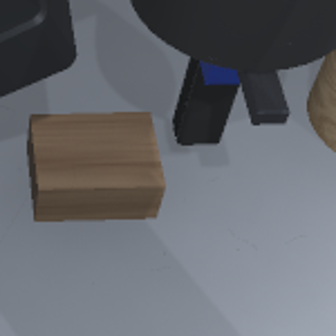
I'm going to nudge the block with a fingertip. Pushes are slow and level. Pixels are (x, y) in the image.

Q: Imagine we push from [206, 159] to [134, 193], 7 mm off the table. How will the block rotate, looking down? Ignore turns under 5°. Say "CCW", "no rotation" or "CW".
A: CW
